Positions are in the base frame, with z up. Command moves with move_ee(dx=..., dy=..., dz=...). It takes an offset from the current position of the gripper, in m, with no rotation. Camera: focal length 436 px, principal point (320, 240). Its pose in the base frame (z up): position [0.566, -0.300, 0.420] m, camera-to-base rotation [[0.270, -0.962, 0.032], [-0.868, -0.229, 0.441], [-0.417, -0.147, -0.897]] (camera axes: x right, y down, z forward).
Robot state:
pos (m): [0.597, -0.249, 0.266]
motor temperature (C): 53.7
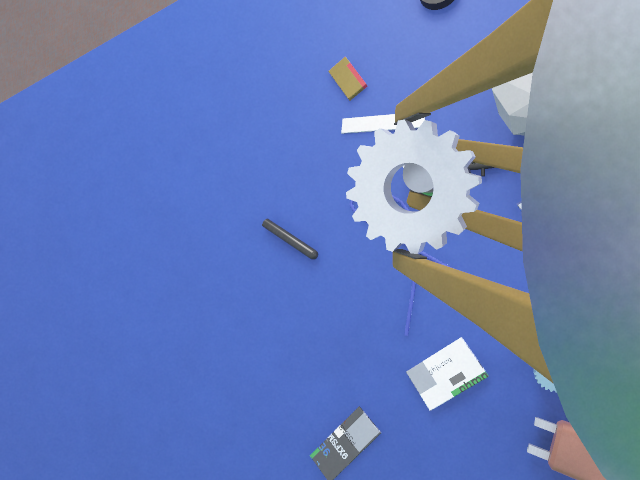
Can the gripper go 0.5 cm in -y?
move_ee(dx=0.000, dy=-0.005, dz=0.000)
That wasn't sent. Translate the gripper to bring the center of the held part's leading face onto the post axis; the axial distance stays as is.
move_ee(dx=0.005, dy=-0.001, dz=0.001)
